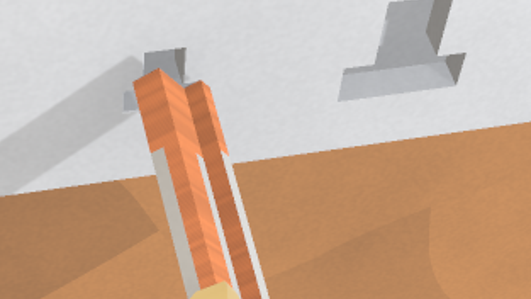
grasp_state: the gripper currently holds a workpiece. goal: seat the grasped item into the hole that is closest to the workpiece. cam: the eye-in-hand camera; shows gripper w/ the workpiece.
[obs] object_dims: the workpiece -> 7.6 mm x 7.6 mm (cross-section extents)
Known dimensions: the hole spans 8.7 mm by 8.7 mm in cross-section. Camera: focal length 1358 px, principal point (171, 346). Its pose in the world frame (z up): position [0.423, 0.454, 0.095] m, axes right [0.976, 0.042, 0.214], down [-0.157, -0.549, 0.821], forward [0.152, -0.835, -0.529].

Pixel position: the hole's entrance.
(163, 79)
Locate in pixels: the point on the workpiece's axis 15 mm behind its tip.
(194, 206)
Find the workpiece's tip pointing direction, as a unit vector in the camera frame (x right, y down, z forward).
[-0.22, -0.90, 0.38]
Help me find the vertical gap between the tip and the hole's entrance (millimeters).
2.5 mm
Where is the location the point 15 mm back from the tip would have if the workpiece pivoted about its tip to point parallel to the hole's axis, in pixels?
(193, 193)
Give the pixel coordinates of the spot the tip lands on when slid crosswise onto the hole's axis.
(168, 96)
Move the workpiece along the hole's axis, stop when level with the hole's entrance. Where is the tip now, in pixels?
(158, 71)
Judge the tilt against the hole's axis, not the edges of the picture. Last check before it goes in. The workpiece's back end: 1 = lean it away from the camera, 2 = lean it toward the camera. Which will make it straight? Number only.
2
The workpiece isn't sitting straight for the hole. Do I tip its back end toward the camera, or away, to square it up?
Toward
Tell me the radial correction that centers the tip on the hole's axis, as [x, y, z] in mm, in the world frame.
[0.6, -1.5, 0.0]
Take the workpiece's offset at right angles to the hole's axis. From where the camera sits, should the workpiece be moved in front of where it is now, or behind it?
behind
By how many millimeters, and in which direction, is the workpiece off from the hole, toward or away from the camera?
1.6 mm toward the camera
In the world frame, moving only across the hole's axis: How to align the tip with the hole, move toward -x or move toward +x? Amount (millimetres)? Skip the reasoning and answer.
+x, 0.6 mm
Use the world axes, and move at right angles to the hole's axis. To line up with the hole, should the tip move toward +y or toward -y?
-y
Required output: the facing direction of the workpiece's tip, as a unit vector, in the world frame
[-0.02, 0.17, -0.99]
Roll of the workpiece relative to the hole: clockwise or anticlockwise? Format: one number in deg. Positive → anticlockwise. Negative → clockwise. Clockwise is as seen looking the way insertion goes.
35
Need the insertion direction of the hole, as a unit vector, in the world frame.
[0.00, 0.00, -1.00]
